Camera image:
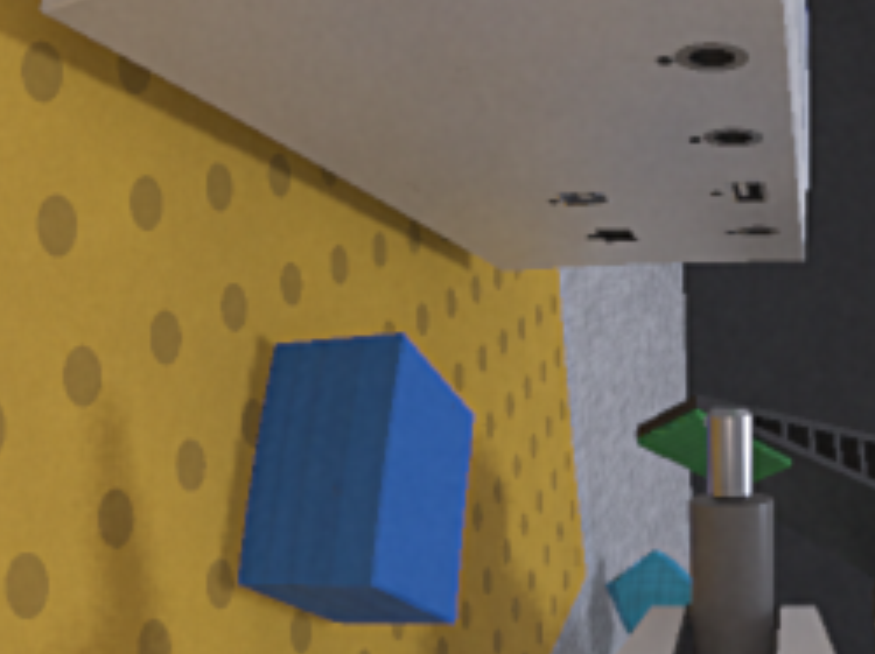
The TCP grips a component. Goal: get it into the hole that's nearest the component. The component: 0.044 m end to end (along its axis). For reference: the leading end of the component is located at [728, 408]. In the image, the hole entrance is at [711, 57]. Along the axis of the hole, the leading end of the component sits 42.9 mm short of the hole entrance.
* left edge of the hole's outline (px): [687, 57]
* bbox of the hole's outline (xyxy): [687, 48, 735, 66]
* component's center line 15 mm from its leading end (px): [731, 531]
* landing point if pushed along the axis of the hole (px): [732, 69]
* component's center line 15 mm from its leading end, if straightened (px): [729, 534]
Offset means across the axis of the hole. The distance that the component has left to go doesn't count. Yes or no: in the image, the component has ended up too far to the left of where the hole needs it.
No
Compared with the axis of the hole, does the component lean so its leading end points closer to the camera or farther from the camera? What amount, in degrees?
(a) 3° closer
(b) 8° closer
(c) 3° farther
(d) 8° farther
b
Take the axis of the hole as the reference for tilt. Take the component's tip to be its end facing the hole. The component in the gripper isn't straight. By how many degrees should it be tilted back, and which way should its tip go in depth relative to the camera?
8°, tip away from the camera
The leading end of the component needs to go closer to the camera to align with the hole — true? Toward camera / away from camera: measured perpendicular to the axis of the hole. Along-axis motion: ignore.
yes
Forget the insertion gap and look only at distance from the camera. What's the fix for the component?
Move it toward the camera.
